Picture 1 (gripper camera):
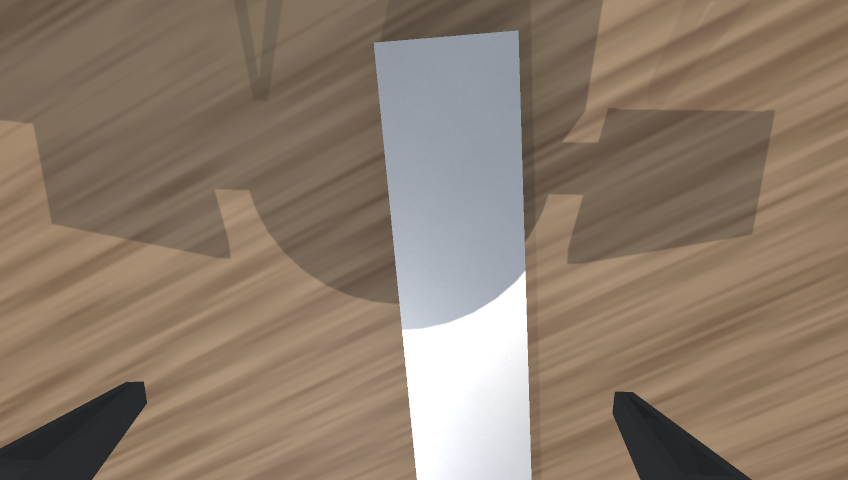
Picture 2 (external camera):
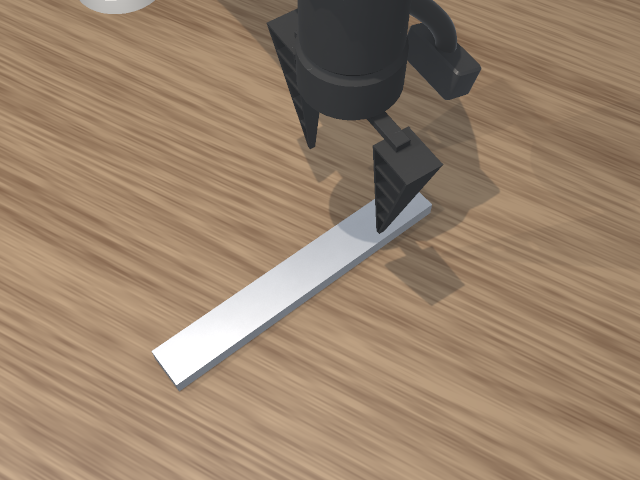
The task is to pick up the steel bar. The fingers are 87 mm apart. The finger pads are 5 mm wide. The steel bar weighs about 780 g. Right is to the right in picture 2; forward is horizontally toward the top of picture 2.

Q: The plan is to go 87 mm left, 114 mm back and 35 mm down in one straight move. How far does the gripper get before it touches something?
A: All the way
